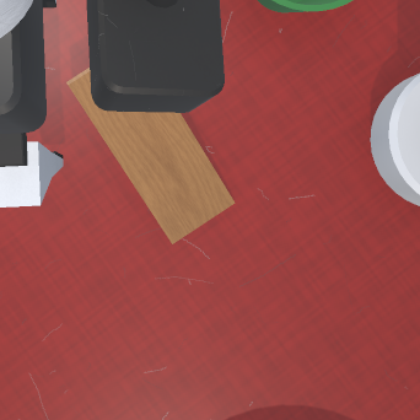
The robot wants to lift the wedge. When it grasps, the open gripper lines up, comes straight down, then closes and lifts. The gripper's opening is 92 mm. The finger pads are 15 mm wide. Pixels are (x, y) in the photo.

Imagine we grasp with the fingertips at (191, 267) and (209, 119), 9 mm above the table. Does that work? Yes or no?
No
